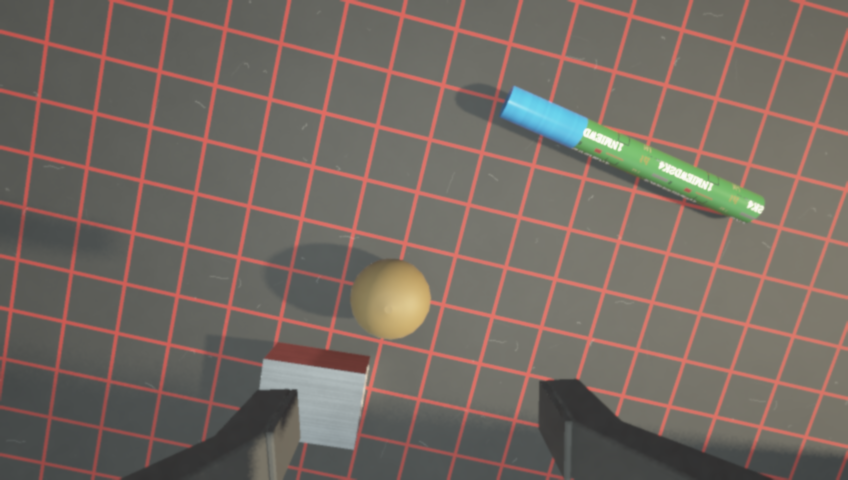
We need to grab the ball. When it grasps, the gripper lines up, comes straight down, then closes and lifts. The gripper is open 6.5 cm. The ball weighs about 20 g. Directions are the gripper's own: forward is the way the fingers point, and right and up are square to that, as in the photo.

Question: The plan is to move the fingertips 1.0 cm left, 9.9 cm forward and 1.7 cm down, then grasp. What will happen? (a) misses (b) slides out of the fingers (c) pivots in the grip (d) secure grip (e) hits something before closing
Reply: b

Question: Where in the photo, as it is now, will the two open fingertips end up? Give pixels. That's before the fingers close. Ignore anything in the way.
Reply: [331, 342] and [461, 337]

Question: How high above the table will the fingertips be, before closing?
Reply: 2.3 cm

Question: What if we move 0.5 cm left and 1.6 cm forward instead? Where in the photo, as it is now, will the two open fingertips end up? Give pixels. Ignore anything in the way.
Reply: [295, 386] and [506, 378]

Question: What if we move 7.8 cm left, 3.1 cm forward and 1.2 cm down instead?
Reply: [93, 407] and [286, 400]

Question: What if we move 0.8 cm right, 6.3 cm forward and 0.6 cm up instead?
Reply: [356, 319] and [514, 314]
